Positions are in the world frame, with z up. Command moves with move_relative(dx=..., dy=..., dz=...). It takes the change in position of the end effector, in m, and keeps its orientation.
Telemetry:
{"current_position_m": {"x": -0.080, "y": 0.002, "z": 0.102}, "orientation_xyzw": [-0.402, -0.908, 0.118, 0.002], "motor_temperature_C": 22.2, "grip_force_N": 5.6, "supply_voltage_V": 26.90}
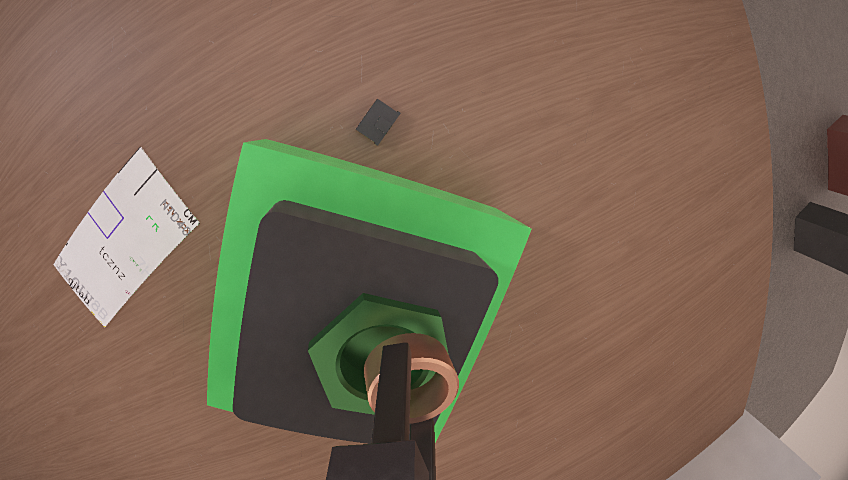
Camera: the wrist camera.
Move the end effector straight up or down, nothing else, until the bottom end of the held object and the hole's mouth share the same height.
move_relative(dx=0.000, dy=0.000, dz=-0.007)
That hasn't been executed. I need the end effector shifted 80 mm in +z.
move_relative(dx=0.000, dy=0.000, dz=0.080)
